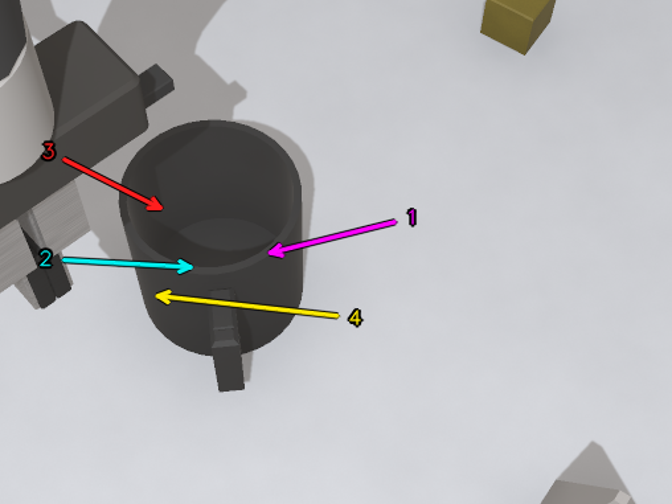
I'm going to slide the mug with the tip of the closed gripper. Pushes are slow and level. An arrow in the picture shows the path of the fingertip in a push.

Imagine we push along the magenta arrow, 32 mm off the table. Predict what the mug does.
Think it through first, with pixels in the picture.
The push goes from [394, 222] to [270, 252].
In the picture, it goes mostly left.
The center of mass is at [219, 260].
The push's line passes through the center of mass.
Pushing left, through the center of mass, slides it with almost no turn.
Answer: It slides along with almost no turn.
